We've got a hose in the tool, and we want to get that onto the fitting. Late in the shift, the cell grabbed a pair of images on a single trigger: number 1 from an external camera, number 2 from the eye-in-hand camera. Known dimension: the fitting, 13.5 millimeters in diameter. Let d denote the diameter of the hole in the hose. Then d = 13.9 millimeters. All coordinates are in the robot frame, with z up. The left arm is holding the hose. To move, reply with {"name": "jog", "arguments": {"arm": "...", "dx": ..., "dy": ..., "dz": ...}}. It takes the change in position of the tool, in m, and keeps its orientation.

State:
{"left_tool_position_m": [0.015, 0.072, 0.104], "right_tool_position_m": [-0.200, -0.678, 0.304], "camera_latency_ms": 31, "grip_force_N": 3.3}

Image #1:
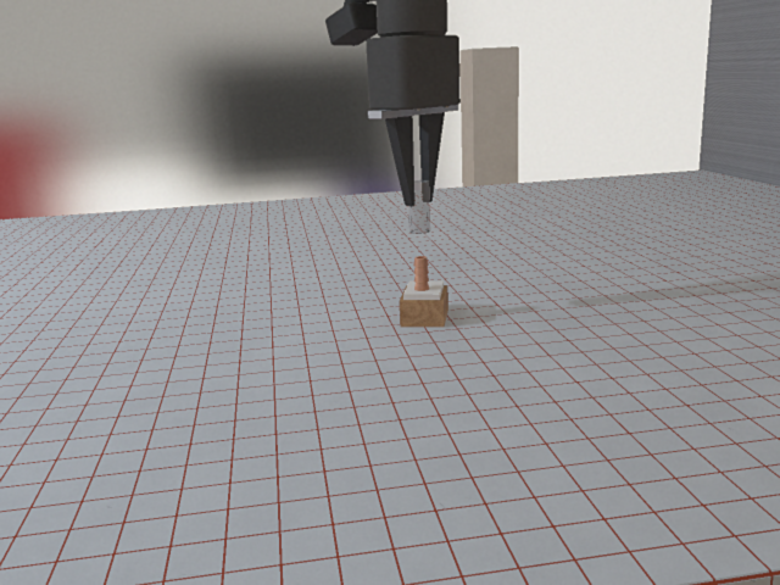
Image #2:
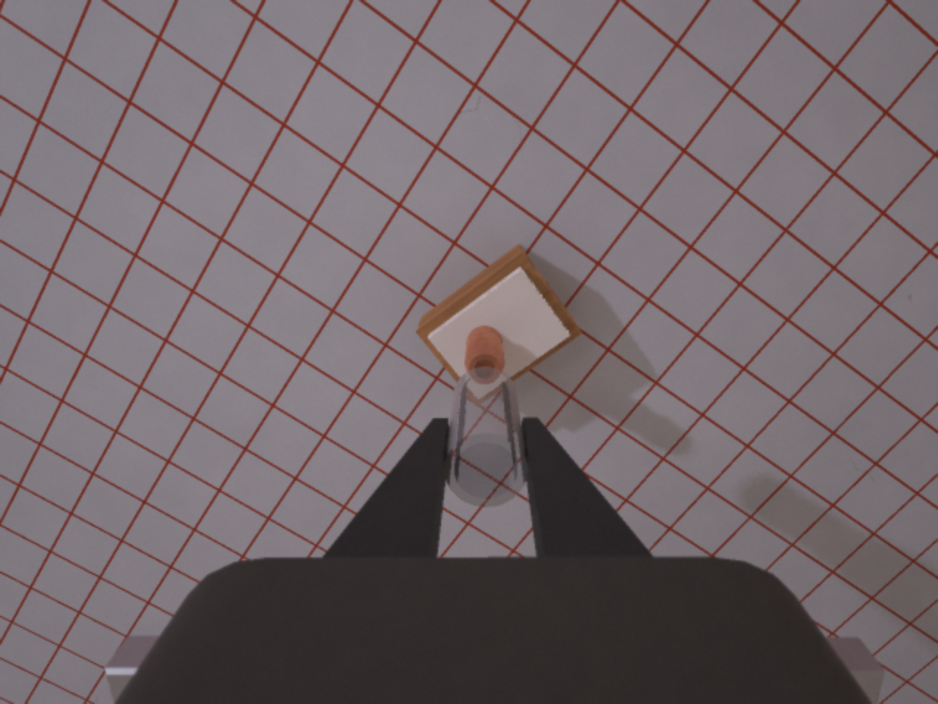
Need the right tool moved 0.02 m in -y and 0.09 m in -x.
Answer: {"name": "jog", "arguments": {"arm": "right", "dx": -0.090, "dy": -0.020, "dz": 0.000}}
